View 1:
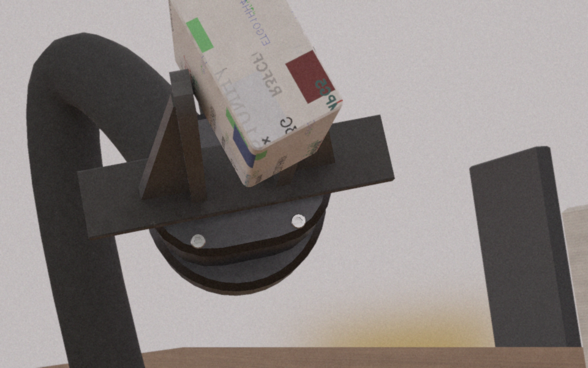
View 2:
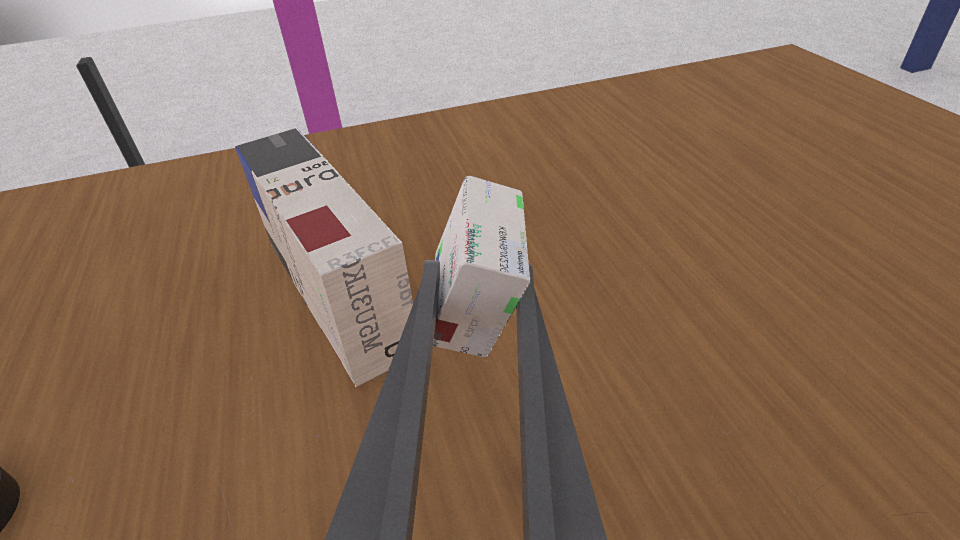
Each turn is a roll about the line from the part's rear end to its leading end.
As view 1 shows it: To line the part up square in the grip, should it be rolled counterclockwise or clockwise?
clockwise

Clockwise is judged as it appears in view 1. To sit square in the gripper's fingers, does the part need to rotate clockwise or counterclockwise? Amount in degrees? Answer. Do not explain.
17 deg clockwise

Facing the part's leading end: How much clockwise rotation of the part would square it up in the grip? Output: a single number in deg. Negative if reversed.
17
